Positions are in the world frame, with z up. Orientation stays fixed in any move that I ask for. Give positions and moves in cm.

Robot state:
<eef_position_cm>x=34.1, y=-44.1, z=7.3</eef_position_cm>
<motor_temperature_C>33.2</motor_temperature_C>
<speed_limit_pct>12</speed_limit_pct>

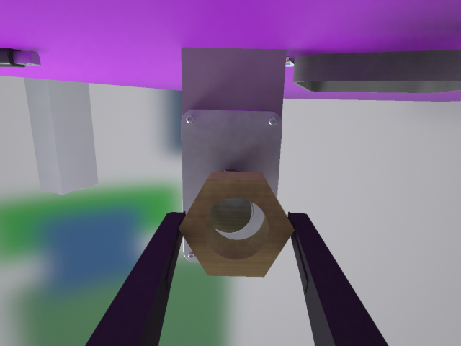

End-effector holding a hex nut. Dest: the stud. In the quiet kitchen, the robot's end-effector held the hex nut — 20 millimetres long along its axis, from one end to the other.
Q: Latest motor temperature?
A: 33.2 C

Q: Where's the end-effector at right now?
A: x=34.1, y=-44.1, z=7.3
